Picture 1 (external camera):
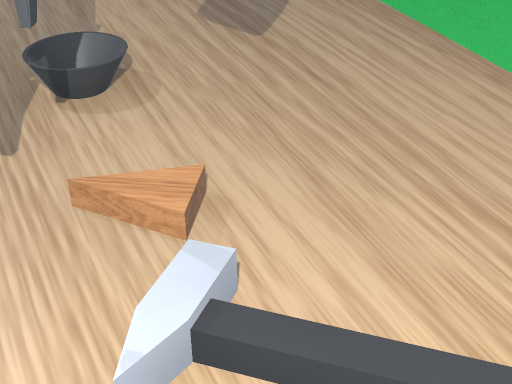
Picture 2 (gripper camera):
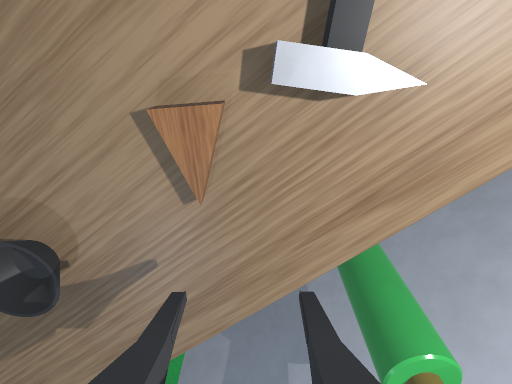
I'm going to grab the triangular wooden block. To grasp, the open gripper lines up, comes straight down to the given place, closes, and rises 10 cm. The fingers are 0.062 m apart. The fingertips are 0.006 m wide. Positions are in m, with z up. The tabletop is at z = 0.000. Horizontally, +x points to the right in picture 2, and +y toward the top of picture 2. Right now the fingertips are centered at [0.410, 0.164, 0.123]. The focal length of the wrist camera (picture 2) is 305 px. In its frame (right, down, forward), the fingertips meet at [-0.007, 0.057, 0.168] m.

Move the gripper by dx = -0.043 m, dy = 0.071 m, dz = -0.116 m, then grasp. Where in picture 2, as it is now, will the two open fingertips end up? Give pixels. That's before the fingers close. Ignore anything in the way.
[156, 125] and [232, 124]

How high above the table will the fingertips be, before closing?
0.007 m

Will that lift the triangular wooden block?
Yes.

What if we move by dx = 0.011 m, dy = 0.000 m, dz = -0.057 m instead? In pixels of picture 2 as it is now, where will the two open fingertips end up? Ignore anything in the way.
[218, 239] and [304, 239]

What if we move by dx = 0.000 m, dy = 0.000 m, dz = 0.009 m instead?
[182, 308] and [301, 307]
